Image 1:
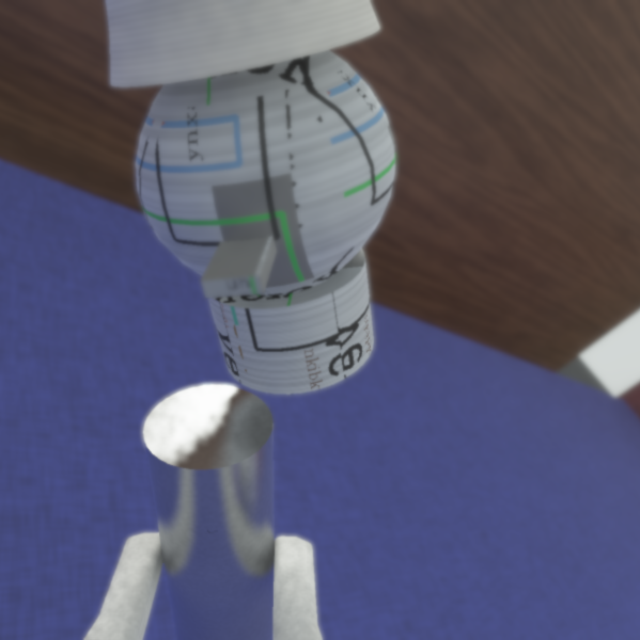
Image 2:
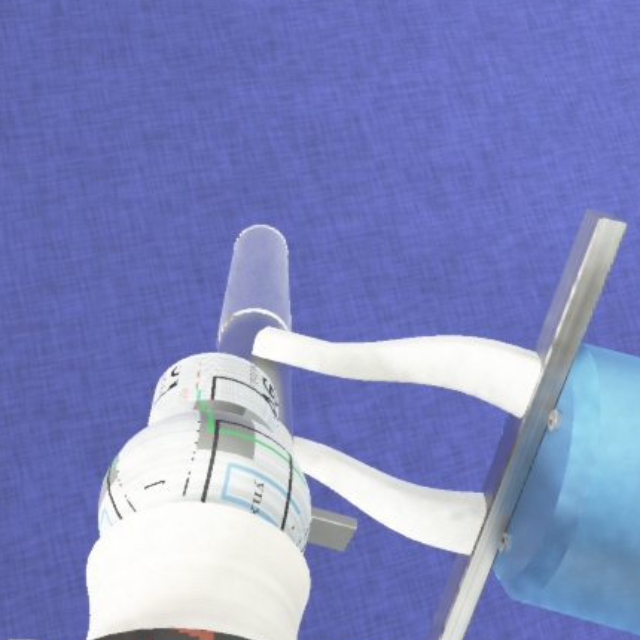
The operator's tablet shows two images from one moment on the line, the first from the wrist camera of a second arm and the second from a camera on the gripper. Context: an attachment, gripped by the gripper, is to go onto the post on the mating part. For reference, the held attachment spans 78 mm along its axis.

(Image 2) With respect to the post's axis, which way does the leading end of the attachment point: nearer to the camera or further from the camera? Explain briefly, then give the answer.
Leading end at x=216, y=403
50 mm back along its center line: x=195, y=616
If it were straight, that would be at x=189, y=569
The difference has a component of 49.6 px further from the camera
At about 5.75 px/mm, that's 49.6 / 5.75 = 8.6 mm
Its back end leans asin(8.6 / 50) = 10° that way, so its leading end points nearer to the camera
So: nearer
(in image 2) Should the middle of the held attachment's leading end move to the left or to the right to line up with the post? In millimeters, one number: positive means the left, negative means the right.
-7.4
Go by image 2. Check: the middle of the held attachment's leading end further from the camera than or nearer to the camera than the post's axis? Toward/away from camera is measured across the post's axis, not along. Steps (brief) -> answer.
Image 2: leading end at x=216, y=403, post at x=246, y=451
Image 1: leading end at x=298, y=347, post at x=208, y=423
Let g be the gap along the axis, d the offset away from image 2's camera, and s the offset to the right in image 2
s ≈ -7.4 mm
In image 2 it looks -8.9 mm out along the axis: 0.51 g + 0.86 d + 0.04 s = -8.9
In image 1 it looks 10.7 mm out along the axis: 0.77 g + 0.05 d - 0.63 s = 10.7
Solving: g = 8.8 mm, d = -15.2 mm
So: nearer
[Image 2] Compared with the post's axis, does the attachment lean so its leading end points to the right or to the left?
left
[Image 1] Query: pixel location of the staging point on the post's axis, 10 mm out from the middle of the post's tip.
x=204, y=370
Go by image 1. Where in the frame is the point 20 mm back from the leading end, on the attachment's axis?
x=277, y=235
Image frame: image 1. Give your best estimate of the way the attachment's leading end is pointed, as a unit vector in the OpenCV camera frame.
[0.18, 0.84, 0.51]
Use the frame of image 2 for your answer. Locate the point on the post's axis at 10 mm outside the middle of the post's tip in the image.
x=245, y=476
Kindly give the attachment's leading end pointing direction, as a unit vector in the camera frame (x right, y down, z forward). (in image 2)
[0.02, -0.53, 0.85]
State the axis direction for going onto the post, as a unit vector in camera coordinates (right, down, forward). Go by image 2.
[0.03, -0.37, 0.93]
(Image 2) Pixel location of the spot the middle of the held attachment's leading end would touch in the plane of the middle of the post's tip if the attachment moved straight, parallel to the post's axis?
x=219, y=384
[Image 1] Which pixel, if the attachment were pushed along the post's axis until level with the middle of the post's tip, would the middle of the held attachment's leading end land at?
x=298, y=389
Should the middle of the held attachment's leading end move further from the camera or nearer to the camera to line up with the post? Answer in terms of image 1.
nearer
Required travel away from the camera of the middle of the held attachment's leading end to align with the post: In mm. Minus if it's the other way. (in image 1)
-8.0
